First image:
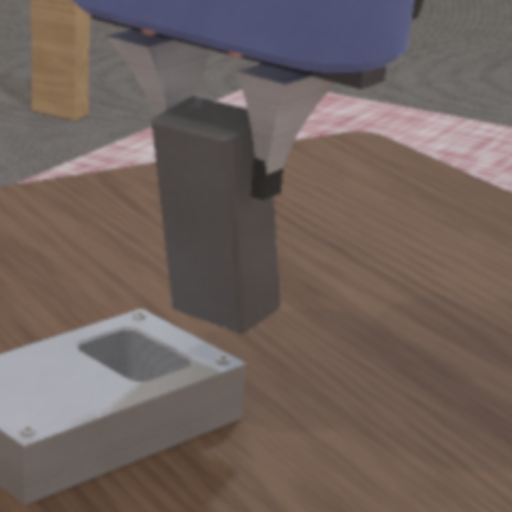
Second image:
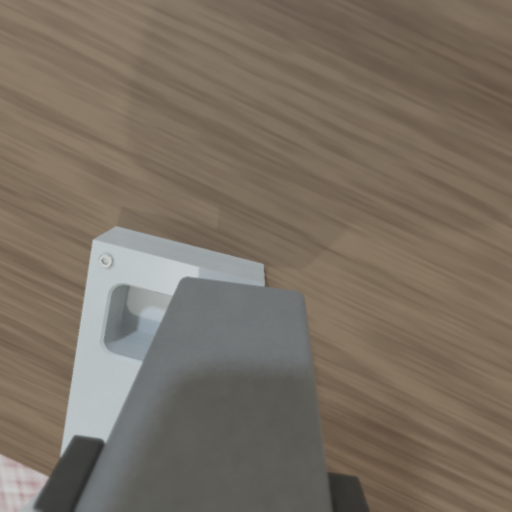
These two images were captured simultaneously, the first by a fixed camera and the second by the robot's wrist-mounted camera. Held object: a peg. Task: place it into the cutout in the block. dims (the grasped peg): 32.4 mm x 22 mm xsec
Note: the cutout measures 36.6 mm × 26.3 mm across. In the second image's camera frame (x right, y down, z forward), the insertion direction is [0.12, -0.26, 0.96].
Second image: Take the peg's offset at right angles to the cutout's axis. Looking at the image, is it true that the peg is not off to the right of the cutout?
No
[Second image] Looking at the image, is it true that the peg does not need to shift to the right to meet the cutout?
Yes
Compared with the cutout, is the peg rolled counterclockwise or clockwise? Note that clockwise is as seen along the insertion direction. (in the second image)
counterclockwise
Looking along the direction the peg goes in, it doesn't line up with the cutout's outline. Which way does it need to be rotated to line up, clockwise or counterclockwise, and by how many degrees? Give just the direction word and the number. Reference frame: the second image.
clockwise 8
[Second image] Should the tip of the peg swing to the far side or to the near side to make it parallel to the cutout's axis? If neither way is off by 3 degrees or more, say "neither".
far side
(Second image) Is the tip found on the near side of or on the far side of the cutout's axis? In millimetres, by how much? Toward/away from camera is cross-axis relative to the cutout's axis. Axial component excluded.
near side, 23.3 mm
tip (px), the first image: (226, 309)
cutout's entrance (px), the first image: (133, 353)
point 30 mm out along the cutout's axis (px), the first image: (135, 273)
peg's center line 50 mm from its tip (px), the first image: (214, 175)
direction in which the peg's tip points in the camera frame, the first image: [0.13, 0.84, 0.52]
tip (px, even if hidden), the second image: (237, 316)
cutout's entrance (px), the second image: (158, 332)
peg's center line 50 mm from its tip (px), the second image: (209, 504)
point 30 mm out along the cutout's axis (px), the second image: (131, 385)
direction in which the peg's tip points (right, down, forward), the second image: [0.16, -0.41, 0.90]
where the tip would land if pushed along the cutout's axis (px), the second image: (240, 291)
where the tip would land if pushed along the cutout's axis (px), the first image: (223, 359)
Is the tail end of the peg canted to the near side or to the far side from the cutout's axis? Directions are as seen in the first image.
near side
